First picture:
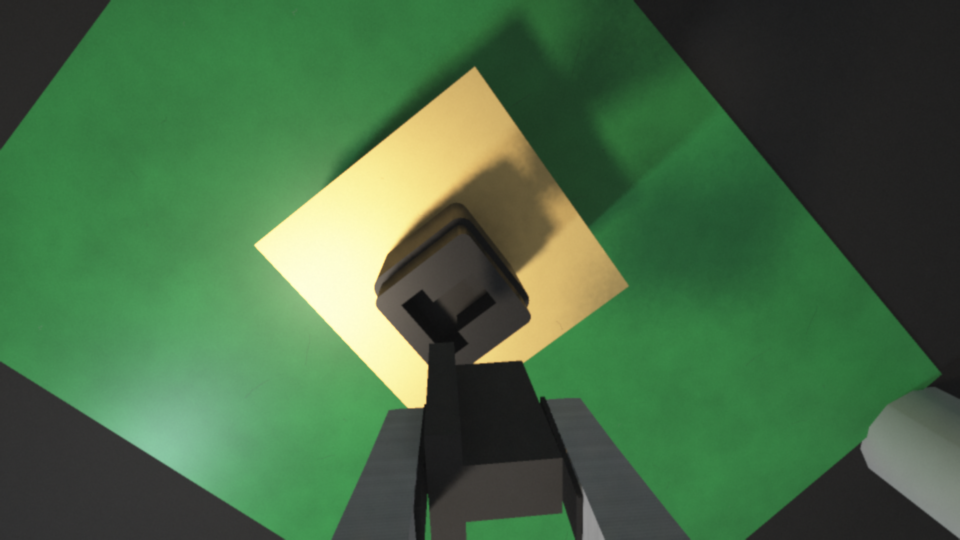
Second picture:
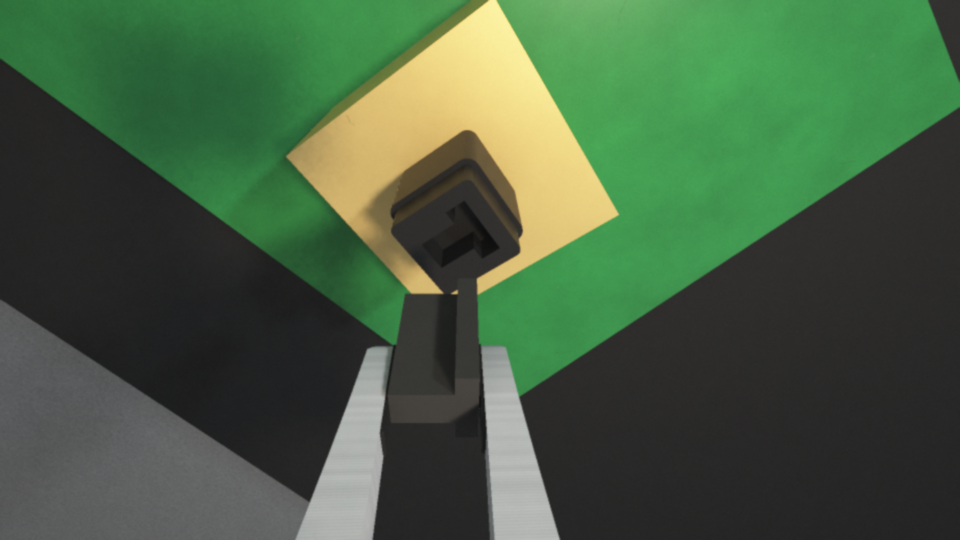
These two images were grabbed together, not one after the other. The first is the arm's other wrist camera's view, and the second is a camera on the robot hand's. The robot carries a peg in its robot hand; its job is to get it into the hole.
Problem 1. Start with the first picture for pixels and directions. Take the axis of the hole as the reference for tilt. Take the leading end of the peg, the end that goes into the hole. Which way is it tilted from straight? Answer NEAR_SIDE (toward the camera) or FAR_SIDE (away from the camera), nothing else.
FAR_SIDE
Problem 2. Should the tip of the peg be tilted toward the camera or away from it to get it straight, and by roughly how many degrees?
Toward the camera, 3°
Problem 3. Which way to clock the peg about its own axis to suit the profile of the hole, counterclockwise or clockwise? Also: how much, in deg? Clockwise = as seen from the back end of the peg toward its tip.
35° counterclockwise
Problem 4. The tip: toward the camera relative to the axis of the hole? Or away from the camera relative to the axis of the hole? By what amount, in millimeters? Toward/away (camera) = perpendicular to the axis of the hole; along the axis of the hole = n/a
1.8 mm away
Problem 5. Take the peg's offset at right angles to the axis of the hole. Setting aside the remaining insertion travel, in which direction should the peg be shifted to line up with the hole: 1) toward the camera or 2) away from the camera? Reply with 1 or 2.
1
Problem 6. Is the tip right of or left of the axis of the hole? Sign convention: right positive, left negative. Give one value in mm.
3.0
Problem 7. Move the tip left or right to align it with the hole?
left
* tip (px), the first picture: (477, 383)
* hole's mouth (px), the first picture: (454, 310)
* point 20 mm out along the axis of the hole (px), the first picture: (457, 340)
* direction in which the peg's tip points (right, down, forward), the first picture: [-0.08, -0.22, 0.97]
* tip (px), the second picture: (441, 306)
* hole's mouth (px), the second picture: (456, 241)
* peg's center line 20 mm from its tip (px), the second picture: (437, 364)
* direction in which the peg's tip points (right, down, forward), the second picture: [-0.02, -0.57, 0.82]
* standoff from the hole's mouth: 38.1 mm
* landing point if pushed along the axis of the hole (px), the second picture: (446, 236)
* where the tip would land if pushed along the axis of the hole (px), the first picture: (466, 315)
